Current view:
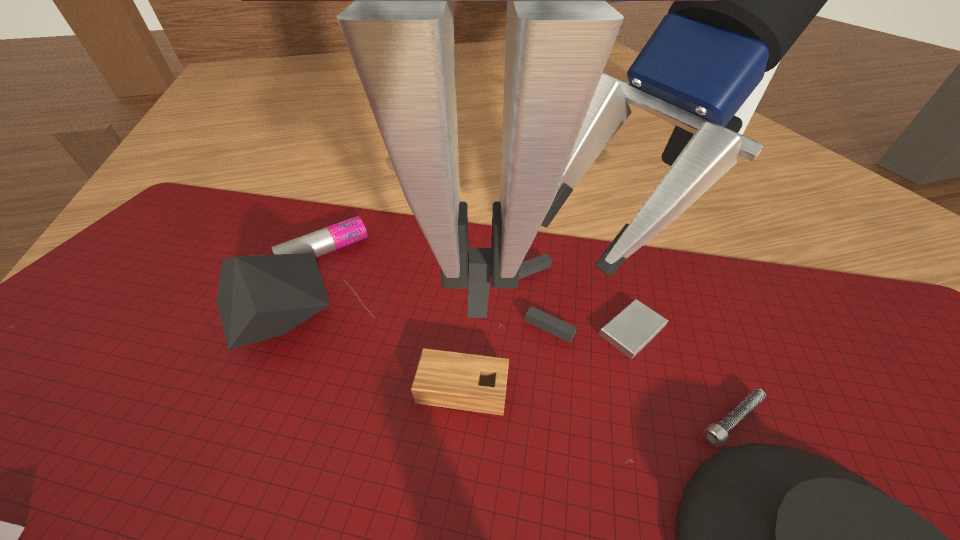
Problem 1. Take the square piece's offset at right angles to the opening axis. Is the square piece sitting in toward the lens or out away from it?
in
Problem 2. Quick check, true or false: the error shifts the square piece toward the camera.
True
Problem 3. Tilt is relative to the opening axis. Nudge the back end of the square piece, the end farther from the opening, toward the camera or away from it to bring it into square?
Away from it
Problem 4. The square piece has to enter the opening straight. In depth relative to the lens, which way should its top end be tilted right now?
Away from the lens
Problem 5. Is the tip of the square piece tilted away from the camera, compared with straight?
Yes
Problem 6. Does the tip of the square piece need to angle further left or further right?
Further right
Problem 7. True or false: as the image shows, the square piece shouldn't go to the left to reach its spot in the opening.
True
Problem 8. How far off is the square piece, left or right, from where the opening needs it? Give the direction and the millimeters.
4.8 mm left
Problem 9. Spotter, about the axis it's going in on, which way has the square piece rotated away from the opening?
Counterclockwise
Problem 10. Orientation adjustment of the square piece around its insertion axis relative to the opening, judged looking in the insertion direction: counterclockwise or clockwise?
clockwise
